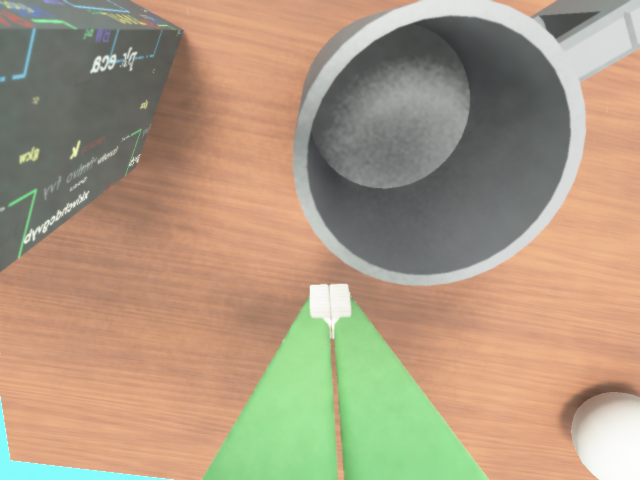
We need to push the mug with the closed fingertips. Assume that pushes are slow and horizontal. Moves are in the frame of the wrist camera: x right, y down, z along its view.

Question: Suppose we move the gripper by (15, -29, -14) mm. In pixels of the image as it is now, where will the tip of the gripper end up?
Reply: (376, 208)

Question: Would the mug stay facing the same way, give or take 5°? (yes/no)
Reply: yes
